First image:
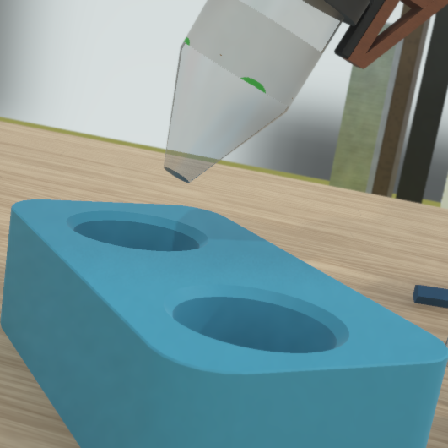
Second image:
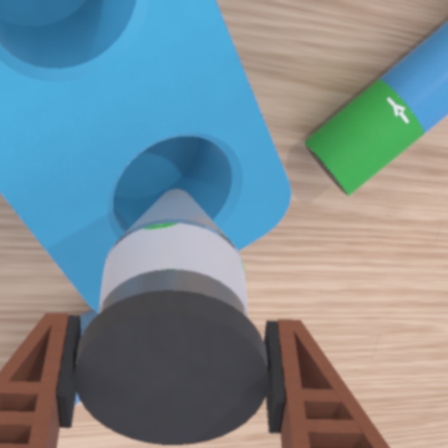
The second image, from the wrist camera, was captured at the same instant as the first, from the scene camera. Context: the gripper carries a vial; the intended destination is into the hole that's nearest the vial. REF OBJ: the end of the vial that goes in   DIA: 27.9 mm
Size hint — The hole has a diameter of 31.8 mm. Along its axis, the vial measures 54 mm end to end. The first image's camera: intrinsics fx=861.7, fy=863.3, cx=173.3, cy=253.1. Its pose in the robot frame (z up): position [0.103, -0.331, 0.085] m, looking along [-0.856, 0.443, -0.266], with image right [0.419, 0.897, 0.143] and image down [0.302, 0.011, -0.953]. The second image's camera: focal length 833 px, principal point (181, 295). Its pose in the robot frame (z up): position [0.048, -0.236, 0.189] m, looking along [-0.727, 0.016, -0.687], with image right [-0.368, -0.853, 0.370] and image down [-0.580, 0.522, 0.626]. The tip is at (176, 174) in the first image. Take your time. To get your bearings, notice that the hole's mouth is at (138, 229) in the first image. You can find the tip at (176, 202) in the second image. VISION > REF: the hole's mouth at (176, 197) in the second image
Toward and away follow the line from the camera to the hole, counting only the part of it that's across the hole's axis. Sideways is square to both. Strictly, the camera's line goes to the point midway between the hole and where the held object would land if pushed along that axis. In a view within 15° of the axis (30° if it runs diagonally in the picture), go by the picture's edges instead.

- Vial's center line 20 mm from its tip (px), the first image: (221, 99)
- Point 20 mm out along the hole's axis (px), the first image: (148, 150)
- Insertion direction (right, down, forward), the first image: [-0.14, 0.95, 0.27]
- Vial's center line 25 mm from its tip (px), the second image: (174, 275)
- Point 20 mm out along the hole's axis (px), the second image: (208, 244)
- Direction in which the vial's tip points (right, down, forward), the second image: [0.01, -0.66, 0.75]
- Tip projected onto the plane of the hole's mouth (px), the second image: (149, 162)
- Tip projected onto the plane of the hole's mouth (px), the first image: (166, 245)
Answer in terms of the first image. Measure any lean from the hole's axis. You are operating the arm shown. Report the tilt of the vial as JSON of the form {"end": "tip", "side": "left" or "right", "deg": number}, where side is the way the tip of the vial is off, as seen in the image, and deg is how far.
{"end": "tip", "side": "left", "deg": 22}
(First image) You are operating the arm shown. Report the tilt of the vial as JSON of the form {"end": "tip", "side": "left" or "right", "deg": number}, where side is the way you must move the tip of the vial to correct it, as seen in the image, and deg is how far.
{"end": "tip", "side": "right", "deg": 22}
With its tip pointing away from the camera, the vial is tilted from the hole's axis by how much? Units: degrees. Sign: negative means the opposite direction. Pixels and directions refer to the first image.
0
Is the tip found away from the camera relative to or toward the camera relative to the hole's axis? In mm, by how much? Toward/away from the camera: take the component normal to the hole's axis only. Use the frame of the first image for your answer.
11.5 mm toward
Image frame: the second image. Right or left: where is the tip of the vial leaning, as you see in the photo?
right
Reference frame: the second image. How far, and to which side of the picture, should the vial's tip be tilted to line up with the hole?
19° to the left
